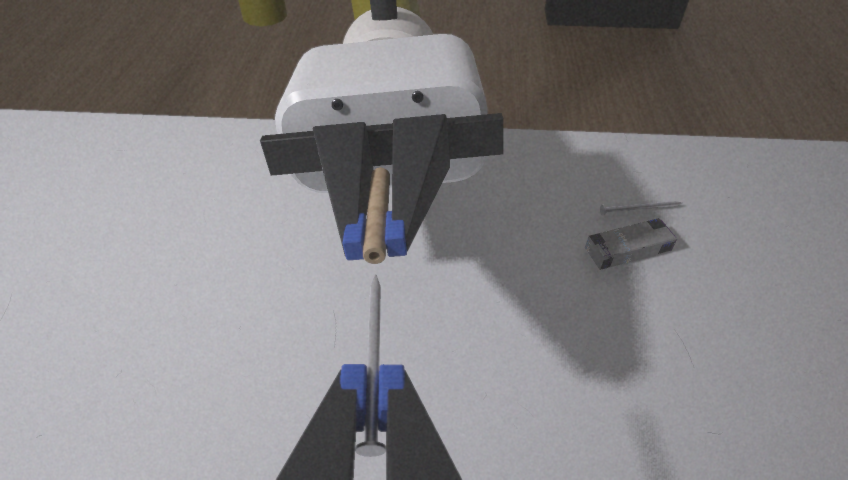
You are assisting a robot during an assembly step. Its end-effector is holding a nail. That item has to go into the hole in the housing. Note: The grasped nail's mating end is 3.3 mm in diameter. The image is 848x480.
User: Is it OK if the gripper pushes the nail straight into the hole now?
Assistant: Not yet. Tilt the nail's rear end 2° to the left and 10° toward the viewer, pivoting on its tip. Shift the nail 1 mm to the left and 1 mm away from the viewer. Then push it straight in.
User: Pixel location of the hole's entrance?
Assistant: [374, 256]
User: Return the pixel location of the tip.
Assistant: [375, 274]
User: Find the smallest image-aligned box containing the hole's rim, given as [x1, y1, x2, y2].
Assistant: [368, 251, 379, 260]
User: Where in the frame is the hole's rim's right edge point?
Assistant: [379, 256]
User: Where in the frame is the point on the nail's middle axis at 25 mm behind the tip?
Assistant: [373, 345]
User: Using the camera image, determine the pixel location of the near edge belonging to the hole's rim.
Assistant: [374, 251]
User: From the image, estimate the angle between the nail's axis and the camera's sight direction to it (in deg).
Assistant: 51
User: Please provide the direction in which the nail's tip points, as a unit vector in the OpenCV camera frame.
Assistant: [-0.04, -0.74, 0.67]
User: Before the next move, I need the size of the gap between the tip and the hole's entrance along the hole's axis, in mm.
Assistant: 10
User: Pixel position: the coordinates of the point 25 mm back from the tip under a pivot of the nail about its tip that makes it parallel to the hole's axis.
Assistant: [371, 335]
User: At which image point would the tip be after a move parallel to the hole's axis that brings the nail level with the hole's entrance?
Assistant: [377, 253]
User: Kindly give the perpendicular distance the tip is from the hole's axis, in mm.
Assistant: 2
